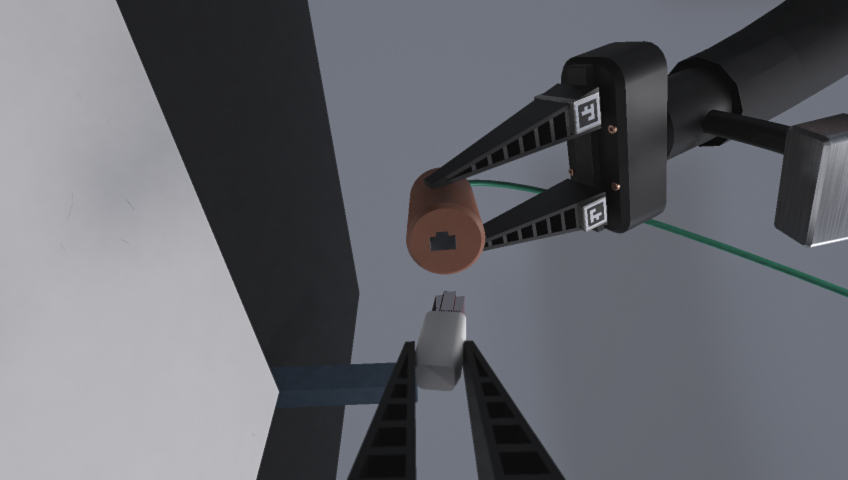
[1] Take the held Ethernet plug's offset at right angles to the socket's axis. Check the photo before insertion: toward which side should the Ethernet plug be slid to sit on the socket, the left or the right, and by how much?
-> The left, 0.9 mm
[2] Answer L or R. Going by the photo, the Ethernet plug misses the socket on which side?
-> R
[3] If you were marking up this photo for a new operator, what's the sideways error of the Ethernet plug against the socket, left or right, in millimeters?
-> Right, 0.9 mm
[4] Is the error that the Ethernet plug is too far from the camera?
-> Yes
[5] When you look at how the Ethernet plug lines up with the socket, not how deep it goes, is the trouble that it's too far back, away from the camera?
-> Yes
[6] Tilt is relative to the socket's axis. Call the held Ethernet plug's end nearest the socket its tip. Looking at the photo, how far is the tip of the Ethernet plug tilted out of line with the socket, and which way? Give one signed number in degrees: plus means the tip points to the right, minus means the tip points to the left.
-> 9°
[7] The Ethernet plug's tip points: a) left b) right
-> b
